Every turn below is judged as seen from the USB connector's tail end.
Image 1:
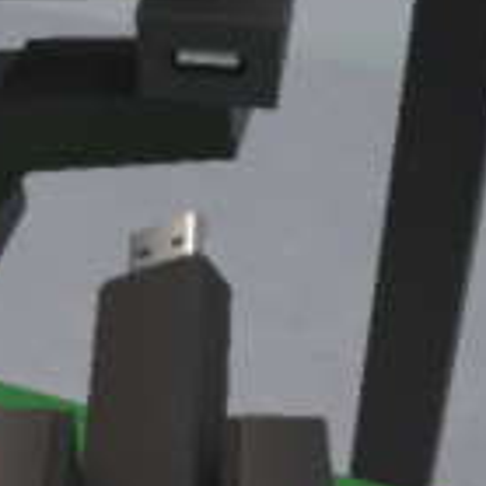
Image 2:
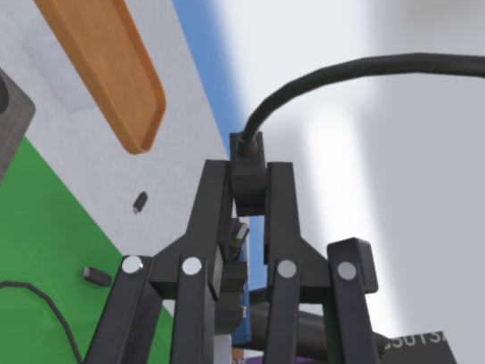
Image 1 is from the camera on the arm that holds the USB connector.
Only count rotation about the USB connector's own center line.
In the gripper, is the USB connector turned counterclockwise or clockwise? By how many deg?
Counterclockwise, 28.4 deg
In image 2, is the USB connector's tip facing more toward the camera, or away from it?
Toward
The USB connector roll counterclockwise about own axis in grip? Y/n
Yes
